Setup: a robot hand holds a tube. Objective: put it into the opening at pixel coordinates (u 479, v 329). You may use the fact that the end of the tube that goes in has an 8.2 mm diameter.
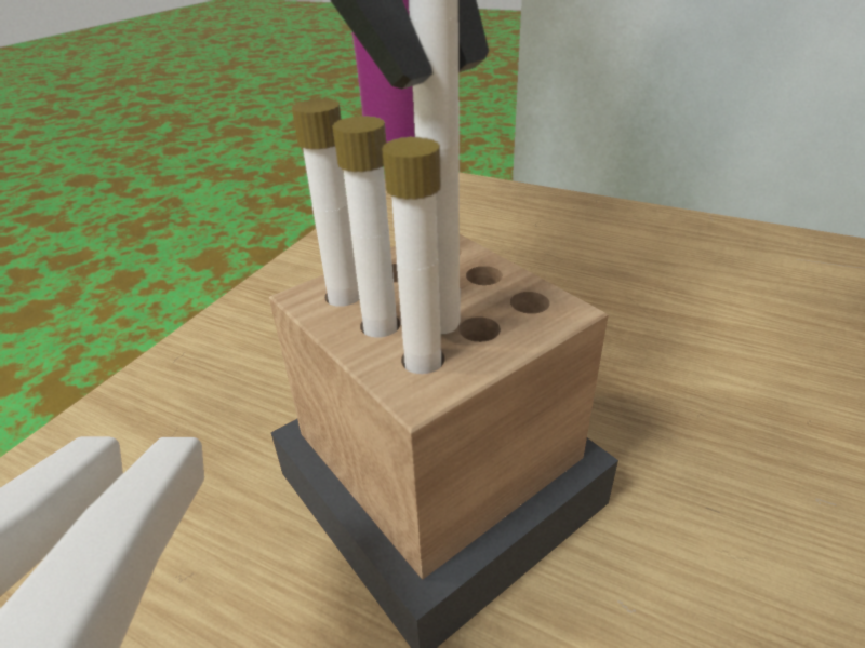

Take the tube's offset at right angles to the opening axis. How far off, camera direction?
1.6 mm too close to the camera.
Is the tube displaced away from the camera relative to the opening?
No
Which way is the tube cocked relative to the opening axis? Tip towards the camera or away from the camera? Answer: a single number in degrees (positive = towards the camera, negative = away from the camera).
0
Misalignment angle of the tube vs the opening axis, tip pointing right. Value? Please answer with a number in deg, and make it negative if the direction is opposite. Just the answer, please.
0
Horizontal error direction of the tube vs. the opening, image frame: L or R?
L
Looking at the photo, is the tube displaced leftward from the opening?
Yes
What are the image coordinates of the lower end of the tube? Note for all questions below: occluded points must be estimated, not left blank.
(442, 324)
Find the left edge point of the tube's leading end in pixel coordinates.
(427, 324)
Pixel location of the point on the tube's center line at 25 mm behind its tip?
(439, 229)
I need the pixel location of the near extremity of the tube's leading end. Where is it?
(442, 333)
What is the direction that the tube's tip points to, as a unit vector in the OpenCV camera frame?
[0.04, 0.81, 0.59]
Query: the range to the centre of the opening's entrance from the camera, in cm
14.2 cm
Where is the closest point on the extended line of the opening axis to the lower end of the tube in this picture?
(479, 320)
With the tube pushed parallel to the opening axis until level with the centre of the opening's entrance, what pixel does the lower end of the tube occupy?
(442, 333)
